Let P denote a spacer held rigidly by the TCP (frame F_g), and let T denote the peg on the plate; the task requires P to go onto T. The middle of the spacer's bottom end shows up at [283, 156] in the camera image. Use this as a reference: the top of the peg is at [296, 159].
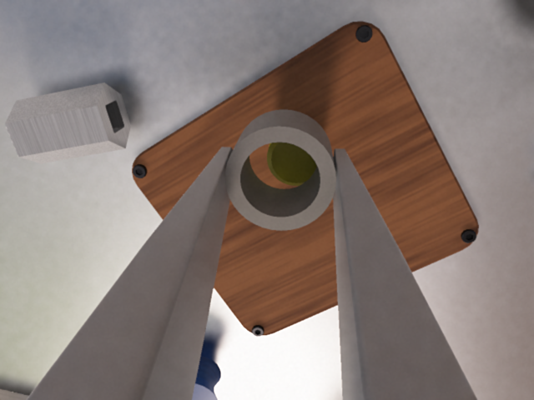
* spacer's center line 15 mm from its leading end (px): [281, 173]
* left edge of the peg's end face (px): [271, 157]
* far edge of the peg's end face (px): [293, 182]
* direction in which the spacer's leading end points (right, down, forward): [0.09, -0.38, 0.92]
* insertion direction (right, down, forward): [0.09, -0.38, 0.92]
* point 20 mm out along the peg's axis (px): [294, 182]
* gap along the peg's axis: 0.4 mm
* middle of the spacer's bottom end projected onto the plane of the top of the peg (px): [283, 156]
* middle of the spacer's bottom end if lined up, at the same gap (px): [296, 160]
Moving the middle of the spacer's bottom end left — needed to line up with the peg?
no
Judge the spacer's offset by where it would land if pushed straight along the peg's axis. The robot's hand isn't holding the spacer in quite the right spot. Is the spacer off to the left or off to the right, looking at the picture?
It's off to the left.
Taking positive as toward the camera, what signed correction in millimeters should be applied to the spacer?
-0.7 mm
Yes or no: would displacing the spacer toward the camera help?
No
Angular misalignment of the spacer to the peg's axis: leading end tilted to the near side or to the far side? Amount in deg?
0.0°
